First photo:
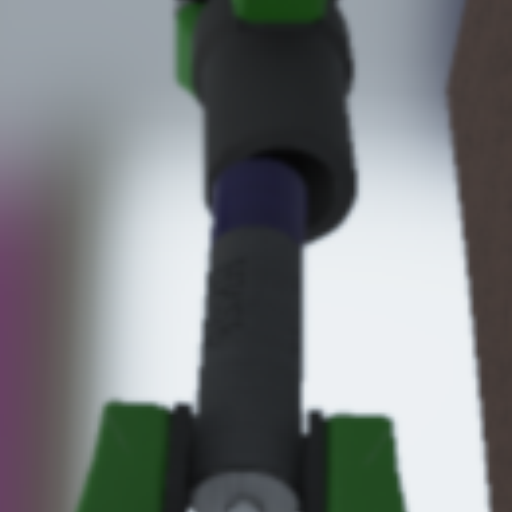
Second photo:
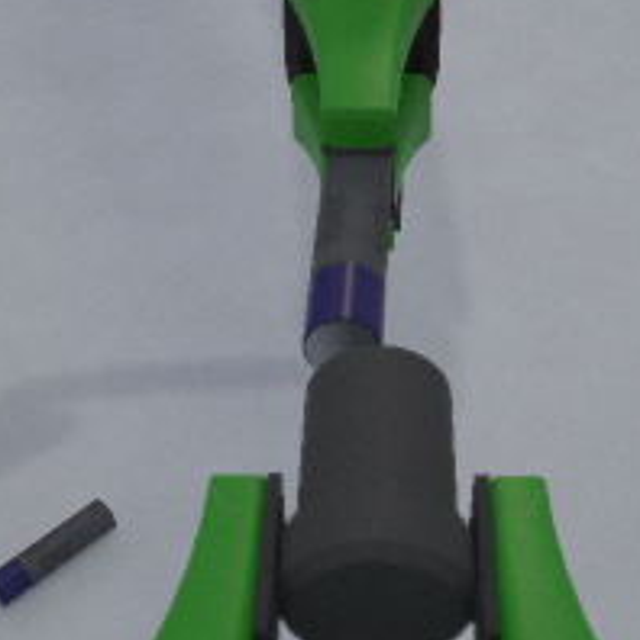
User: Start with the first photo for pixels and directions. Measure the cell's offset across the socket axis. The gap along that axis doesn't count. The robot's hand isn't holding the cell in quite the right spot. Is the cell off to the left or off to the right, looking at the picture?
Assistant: It's off to the left.
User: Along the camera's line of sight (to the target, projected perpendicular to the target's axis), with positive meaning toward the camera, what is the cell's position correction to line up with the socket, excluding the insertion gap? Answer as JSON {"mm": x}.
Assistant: {"mm": -4.9}
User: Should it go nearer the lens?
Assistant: No
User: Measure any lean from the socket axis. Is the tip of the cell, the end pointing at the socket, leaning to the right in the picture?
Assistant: Yes
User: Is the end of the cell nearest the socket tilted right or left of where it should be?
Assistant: right
